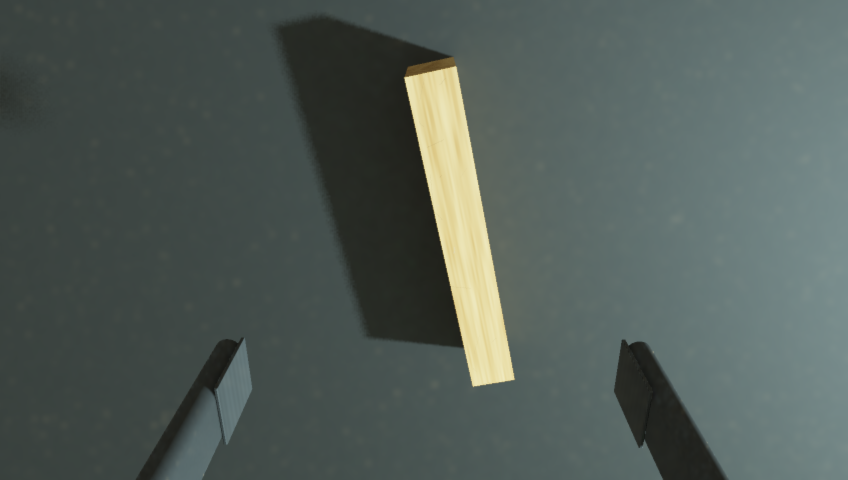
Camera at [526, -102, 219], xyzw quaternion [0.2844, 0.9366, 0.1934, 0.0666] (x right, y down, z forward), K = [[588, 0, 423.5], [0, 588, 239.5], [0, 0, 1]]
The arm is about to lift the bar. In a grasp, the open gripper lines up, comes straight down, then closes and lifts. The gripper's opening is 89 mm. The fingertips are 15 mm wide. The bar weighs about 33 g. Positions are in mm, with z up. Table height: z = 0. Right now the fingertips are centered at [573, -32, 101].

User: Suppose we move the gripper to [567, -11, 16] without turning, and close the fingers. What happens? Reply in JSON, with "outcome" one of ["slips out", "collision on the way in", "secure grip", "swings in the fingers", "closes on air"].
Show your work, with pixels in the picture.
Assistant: Open fingertips: [360, 263] and [593, 264]
Their height above the table: 16 mm
Way in: clear.
The fingers overlap it by 10 mm from their tips.
Width at the pads: 19 mm
Once gripped, the pads press on it head-on.
Weight: about 33 g
Center of mass: [463, 230], 13 mm horizontally from the middle of where it's gripped
The pads can hold that.
Answer: {"outcome": "secure grip"}
